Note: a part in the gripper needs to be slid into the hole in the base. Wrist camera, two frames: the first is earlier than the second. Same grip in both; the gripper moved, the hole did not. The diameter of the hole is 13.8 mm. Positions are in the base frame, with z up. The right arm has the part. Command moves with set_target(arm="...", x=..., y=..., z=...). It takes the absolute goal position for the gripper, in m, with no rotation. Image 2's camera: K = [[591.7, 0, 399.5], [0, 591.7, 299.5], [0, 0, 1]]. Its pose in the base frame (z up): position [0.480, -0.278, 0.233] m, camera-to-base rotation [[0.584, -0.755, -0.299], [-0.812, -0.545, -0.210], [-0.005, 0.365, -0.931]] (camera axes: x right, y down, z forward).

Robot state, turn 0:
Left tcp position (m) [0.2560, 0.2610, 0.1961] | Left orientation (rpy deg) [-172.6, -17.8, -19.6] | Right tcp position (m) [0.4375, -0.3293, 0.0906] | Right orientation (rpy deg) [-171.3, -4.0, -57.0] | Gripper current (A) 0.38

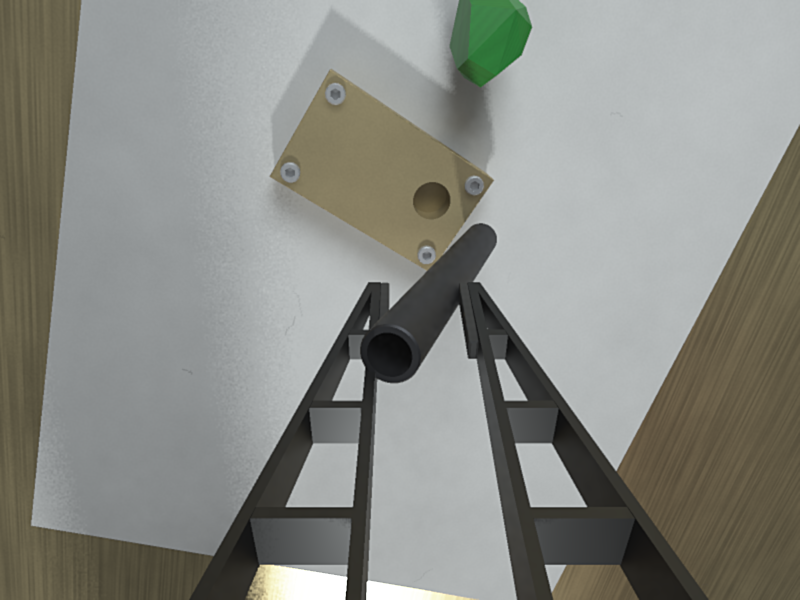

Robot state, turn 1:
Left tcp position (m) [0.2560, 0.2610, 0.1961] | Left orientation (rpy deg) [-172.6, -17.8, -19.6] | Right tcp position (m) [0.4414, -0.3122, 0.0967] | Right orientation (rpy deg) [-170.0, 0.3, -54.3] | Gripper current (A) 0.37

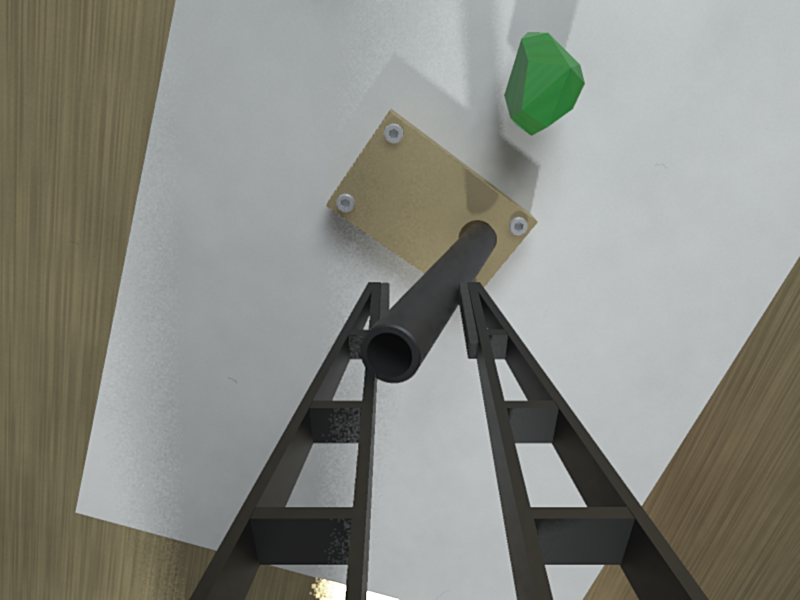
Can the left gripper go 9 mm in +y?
set_target(arm="left", x=0.2560, y=0.2700, z=0.1961)
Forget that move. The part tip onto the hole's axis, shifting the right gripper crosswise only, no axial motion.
set_target(arm="right", x=0.4395, y=-0.3132, z=0.0967)
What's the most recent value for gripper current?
0.37 A
